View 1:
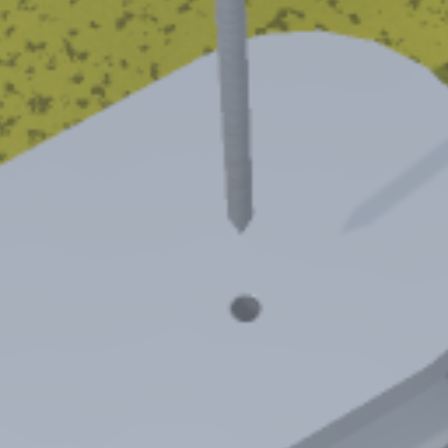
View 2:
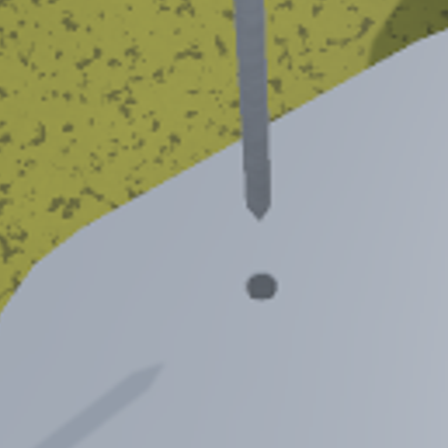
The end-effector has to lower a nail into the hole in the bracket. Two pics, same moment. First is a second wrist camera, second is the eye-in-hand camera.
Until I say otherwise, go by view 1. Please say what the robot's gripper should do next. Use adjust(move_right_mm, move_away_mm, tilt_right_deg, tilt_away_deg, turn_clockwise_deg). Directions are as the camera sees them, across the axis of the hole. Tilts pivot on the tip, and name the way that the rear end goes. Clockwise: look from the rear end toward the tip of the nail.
adjust(0.1, -0.2, 0, 0, 0)
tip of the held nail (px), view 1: (241, 232)
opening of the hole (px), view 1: (245, 307)
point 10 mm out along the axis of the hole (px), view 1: (243, 249)
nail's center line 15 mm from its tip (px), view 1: (236, 126)
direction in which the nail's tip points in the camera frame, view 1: [-0.01, 0.32, 0.95]
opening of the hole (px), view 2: (261, 286)
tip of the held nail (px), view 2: (259, 219)
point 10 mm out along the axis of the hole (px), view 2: (258, 231)
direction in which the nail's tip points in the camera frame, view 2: [-0.01, 0.32, 0.95]
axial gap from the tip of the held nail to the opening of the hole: 0.0124 m
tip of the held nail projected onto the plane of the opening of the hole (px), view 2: (262, 288)
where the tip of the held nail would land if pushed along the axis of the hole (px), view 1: (244, 305)
